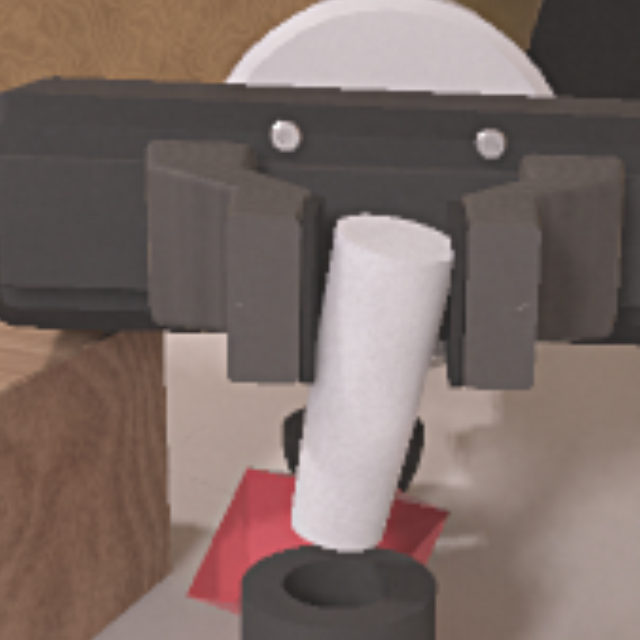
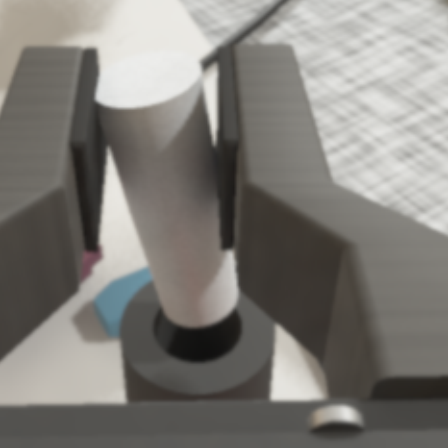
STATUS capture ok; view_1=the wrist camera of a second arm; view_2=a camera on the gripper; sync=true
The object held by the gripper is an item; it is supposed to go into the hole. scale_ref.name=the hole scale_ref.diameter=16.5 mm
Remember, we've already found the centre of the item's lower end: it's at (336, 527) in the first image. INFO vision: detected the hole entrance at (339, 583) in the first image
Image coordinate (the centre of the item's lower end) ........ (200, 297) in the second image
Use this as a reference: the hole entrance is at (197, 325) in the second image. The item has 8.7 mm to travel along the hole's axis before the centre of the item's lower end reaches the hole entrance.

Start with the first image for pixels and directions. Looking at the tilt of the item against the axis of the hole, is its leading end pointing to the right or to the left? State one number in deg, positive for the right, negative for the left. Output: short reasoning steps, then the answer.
Leading end at (336, 527)
30 mm back along its center line: (376, 340)
If it were straight, that would be at (339, 329)
The difference has a component of 37.3 px to the right
At about 7.26 px/mm, that's 37.3 / 7.26 = 5.1 mm
Its top leans asin(5.1 / 30) = 10° that way, so its leading end points to the left
Final answer: -10
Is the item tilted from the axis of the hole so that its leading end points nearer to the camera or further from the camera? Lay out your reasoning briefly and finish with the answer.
If it were straight, the item would be seen about 66° from end-on
It's seen about 61° from end-on
Its top leans 66 - 61 = 5° nearer to the camera, so its leading end points further from the camera
Final answer: further
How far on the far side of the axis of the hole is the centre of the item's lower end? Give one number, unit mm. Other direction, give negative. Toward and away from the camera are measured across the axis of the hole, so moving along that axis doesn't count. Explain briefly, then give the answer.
The first image: leading end at (336, 527), hole at (339, 583)
The second image: leading end at (200, 297), hole at (197, 325)
Let g be the gap along the axis, d the offset away from the first image's camera, and s the offset to the right in the first image
s ≈ -0.4 mm
In the first image it looks 8.2 mm out along the axis: 0.9 g + 0.44 d = 8.2
In the second image it looks 4.8 mm out along the axis: 0.63 g - 0.77 d - 0.03 s = 4.8
Solving: g = 8.7 mm, d = 0.9 mm
Final answer: 0.9
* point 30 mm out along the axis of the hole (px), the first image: (341, 390)
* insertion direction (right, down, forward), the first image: [-0.05, 0.92, 0.39]
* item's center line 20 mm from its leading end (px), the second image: (178, 209)
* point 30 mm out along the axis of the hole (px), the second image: (196, 204)
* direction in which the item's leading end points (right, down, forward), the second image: [0.18, 0.85, 0.50]
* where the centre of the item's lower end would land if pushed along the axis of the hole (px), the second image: (200, 330)
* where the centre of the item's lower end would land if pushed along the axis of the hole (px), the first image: (336, 580)
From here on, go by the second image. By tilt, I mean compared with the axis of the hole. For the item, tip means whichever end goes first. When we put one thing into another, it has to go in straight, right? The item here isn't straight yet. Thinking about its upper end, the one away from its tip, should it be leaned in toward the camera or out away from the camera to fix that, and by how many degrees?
In toward the camera, 5 degrees.
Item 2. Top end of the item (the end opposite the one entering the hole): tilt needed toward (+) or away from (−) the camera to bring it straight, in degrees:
5°
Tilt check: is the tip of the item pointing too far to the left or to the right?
right
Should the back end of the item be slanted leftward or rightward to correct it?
It should be slanted rightward.
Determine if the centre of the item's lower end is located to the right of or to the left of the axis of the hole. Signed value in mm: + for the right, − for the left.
0.5
